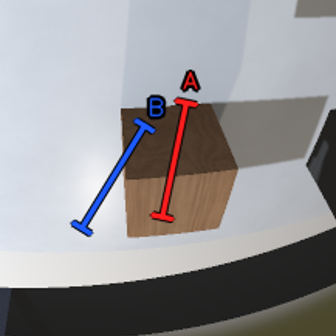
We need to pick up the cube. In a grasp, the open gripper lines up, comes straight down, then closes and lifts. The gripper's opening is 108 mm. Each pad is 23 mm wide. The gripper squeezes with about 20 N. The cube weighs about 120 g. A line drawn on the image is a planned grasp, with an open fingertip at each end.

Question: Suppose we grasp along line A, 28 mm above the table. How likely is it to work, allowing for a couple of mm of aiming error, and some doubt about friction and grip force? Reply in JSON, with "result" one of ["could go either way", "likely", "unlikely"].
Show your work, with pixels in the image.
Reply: Open fingertips: [162, 217] and [186, 102]
Way in: clear.
The fingers overlap it by 31 mm from their tips.
Width at the pads: 60 mm
Once gripped, the pads press on it head-on.
Weight: about 120 g
Center of mass: [171, 170], 2 mm horizontally from the middle of where it's gripped
The pads can hold that.
Answer: {"result": "likely"}
